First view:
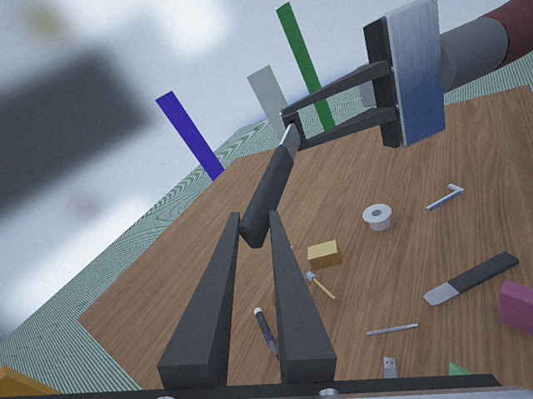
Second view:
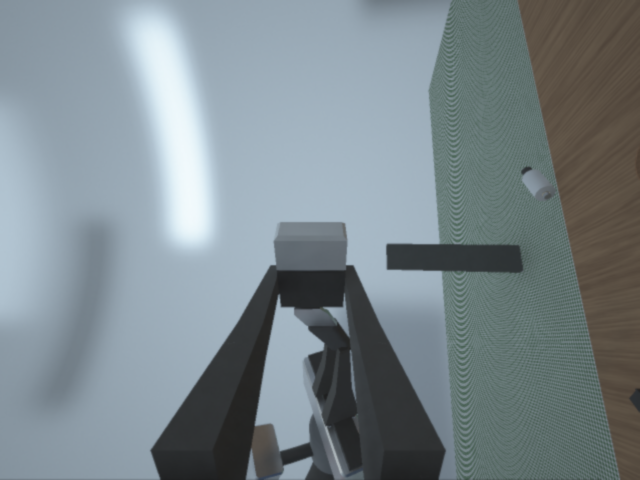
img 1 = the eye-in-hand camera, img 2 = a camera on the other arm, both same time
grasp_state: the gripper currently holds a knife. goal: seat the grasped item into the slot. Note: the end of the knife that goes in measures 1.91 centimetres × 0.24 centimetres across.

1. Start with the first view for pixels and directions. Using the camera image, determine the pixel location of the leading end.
x=296, y=130
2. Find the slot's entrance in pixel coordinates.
x=295, y=132
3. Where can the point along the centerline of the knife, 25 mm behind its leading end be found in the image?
x=289, y=146
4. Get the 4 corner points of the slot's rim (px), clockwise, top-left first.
x=289, y=121, x=294, y=118, x=302, y=142, x=296, y=144
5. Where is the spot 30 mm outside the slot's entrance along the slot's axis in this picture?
x=301, y=138
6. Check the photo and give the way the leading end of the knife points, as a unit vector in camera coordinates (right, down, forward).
[0.30, -0.70, 0.65]
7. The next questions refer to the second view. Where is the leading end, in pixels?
x=306, y=308
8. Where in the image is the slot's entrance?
x=312, y=297
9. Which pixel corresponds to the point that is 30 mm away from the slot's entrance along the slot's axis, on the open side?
x=313, y=335
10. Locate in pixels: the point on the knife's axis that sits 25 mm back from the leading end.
x=317, y=319
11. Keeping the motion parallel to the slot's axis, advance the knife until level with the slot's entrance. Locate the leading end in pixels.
x=306, y=298
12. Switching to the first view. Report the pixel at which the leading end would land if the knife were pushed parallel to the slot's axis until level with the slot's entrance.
x=295, y=128
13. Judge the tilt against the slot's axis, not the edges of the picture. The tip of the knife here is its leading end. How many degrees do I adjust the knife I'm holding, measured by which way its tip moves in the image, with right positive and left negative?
-19°
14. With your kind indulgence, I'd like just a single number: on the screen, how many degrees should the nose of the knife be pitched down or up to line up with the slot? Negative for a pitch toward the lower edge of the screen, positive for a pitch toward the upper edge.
-21°
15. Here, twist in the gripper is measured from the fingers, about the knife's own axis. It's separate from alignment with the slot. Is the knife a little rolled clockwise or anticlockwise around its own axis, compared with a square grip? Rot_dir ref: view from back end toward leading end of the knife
Anticlockwise
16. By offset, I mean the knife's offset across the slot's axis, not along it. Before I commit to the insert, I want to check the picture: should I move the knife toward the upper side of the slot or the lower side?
Move it toward the lower side in the picture.
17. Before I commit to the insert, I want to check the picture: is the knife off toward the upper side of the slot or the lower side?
It's off toward the upper side in the picture.
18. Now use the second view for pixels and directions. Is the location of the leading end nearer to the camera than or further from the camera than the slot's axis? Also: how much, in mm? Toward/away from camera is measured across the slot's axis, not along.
0 mm
